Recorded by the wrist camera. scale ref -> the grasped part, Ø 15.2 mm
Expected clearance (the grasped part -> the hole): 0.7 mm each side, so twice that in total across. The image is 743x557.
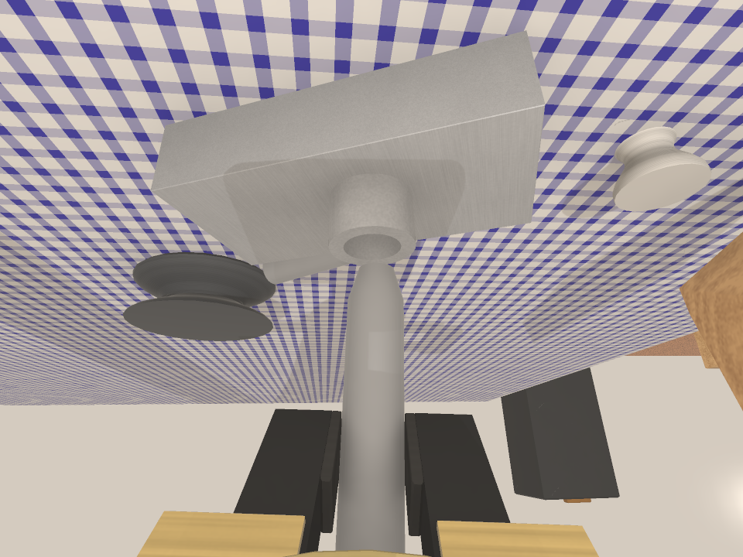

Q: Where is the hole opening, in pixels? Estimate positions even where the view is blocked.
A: (372, 247)
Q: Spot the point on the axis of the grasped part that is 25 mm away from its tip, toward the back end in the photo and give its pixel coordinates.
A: (374, 359)
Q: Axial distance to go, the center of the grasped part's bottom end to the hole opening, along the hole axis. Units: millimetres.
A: 7 mm
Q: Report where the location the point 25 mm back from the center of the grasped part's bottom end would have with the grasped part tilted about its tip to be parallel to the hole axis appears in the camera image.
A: (379, 358)
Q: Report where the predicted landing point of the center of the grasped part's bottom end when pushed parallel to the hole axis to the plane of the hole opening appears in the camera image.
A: (375, 247)
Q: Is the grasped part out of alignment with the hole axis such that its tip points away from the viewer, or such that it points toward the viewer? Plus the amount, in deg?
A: toward, 1 deg
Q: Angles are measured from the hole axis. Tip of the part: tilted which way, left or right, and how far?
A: 3° to the right
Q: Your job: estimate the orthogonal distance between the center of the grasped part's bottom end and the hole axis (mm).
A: 1 mm
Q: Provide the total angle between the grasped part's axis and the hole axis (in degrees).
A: 3 deg
